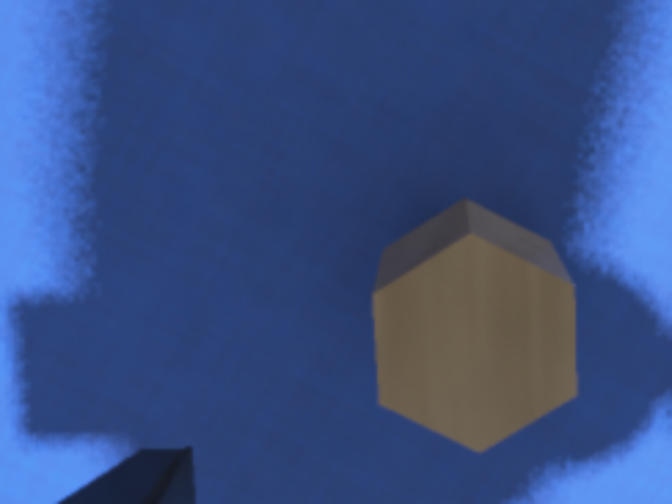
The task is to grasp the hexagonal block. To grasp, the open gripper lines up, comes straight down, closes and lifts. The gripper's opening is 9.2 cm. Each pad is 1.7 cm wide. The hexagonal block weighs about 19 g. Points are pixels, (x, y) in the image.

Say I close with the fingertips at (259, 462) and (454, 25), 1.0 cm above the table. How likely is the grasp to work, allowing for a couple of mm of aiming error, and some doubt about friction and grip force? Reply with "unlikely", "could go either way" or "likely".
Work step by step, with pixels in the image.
Way in: clear.
The fingers overlap it by 2.2 cm from their tips.
They meet a corner or a slope.
That's too steep for friction to hold.
Answer: unlikely
